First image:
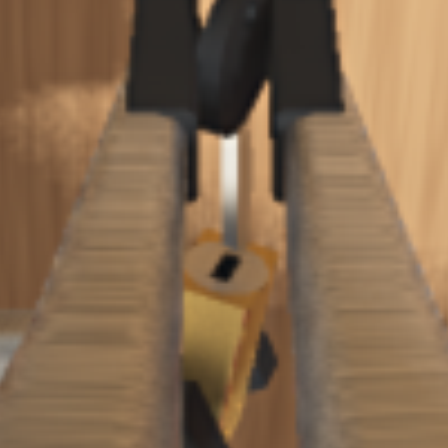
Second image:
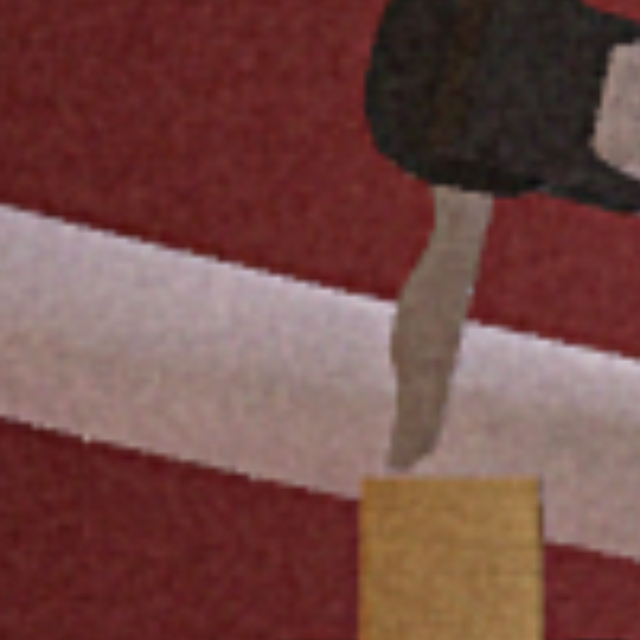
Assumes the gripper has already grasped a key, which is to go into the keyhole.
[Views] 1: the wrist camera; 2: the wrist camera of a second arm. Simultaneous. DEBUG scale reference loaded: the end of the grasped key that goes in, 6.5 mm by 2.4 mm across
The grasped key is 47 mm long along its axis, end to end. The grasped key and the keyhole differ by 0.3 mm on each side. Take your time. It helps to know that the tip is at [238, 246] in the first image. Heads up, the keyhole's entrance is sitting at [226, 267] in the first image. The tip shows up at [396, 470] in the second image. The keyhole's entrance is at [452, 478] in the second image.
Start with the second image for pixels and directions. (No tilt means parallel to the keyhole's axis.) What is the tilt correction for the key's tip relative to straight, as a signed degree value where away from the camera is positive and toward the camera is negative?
-7°

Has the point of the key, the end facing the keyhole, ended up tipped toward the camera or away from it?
Away from it

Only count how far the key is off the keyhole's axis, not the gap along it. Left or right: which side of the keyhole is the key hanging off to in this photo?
left

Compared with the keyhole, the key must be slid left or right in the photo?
Right

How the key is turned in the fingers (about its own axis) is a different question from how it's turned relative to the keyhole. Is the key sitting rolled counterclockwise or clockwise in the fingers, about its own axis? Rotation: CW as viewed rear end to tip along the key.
clockwise

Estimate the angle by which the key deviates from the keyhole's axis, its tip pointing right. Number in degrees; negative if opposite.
-13

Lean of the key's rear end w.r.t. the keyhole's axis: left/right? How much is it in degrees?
13° right
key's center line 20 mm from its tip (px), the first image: [238, 146]
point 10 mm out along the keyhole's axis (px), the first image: [238, 212]
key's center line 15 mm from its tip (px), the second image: [431, 310]
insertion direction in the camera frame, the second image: [0.01, 0.99, -0.12]
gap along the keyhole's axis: 1 mm
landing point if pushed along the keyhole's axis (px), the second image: [396, 478]
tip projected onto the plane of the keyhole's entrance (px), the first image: [237, 250]

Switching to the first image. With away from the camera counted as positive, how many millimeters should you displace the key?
-5 mm

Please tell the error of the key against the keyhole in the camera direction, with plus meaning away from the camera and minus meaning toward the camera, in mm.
+5 mm
